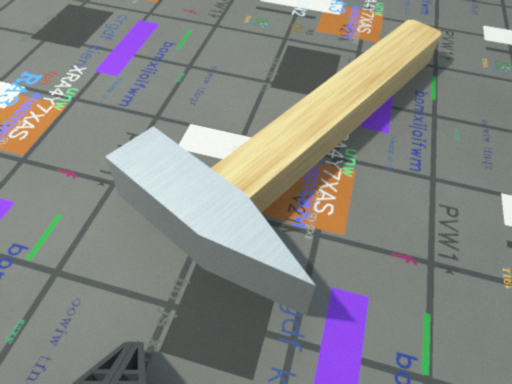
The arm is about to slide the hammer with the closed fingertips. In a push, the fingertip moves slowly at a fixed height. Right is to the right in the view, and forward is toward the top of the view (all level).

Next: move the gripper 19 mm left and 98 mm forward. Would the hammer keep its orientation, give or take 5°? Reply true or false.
false

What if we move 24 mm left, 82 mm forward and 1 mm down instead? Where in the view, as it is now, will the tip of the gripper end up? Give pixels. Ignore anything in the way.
[114, 175]
